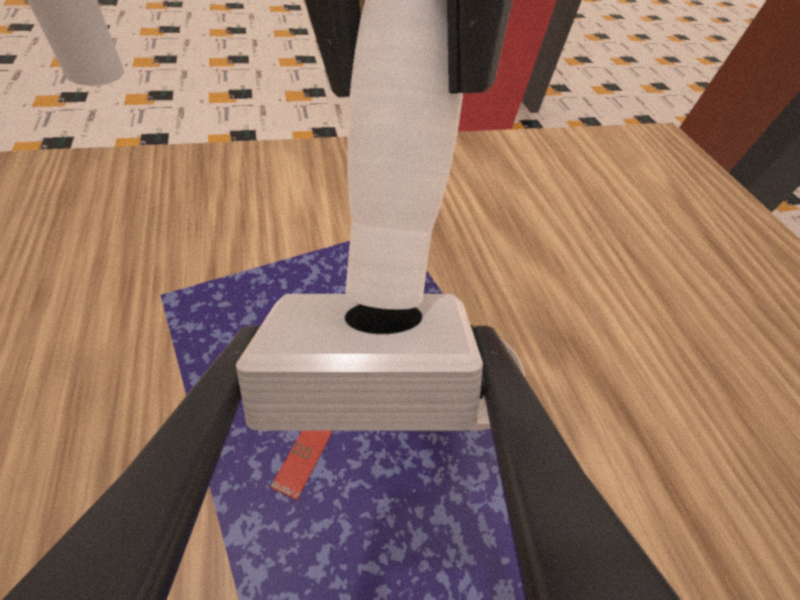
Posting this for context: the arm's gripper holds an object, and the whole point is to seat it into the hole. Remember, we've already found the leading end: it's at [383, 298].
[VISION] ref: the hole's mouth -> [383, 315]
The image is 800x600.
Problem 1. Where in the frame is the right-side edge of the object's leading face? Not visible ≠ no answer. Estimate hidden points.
[419, 302]
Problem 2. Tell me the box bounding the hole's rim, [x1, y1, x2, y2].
[344, 300, 422, 334]
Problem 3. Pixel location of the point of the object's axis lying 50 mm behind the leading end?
[412, 44]
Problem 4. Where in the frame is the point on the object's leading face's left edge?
[347, 294]
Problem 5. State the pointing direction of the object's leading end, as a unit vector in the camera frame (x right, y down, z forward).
[-0.12, 0.96, 0.25]
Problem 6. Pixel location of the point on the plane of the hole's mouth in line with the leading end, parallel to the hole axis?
[384, 316]
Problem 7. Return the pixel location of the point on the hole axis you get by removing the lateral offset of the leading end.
[383, 298]
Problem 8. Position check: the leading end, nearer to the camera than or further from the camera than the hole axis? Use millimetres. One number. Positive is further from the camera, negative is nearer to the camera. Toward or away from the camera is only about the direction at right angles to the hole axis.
0.0
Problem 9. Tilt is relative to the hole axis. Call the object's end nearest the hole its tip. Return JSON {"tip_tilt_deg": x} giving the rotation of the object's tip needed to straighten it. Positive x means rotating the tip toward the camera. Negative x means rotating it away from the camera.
{"tip_tilt_deg": -9}
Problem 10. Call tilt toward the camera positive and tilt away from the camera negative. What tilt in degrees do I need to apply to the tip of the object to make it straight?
-9°
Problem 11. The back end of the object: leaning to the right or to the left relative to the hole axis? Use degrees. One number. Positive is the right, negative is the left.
7
